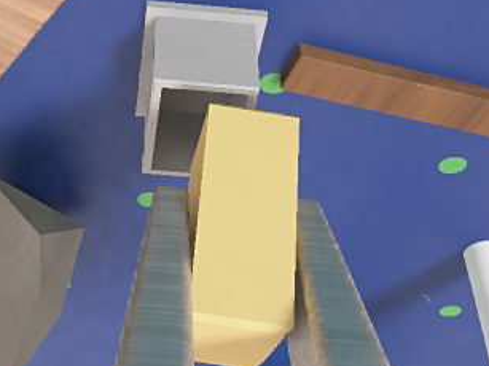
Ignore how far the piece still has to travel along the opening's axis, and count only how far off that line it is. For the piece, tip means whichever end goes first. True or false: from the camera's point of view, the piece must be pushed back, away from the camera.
True
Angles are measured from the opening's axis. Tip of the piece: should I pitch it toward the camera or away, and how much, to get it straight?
Away, 10°
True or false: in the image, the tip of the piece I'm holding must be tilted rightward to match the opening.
False
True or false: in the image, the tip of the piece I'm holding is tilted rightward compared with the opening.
True
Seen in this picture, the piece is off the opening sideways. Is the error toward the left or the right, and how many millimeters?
Toward the right, 7.9 mm
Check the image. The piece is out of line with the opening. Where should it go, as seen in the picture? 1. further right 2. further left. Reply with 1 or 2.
2
